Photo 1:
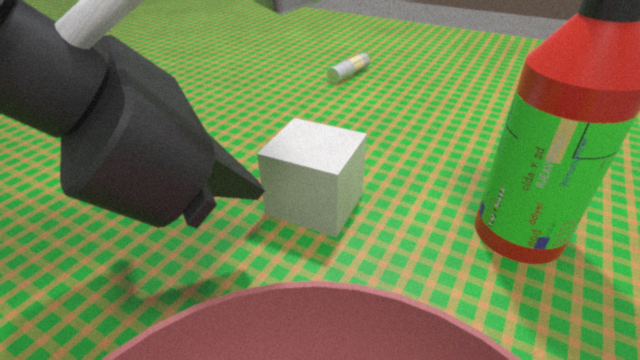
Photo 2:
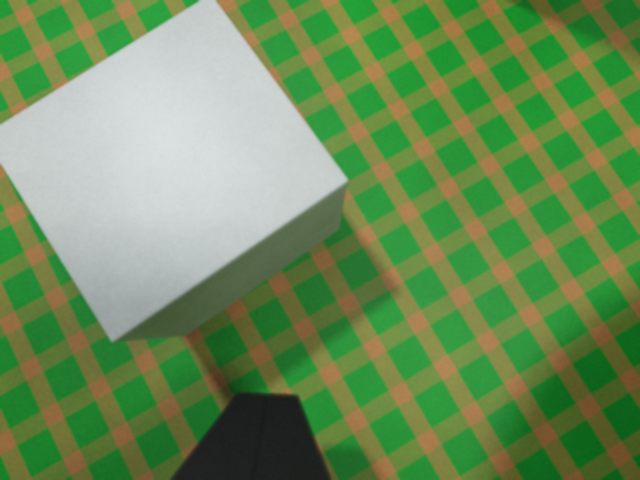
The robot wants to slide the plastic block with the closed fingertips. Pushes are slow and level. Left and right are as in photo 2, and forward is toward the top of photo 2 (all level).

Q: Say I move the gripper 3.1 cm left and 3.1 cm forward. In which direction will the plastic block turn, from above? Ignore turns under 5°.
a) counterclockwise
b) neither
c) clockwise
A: c

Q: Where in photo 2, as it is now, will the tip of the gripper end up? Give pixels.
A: [133, 260]

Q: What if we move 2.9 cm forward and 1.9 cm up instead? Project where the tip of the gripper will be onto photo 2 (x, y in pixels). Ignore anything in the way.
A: [260, 254]
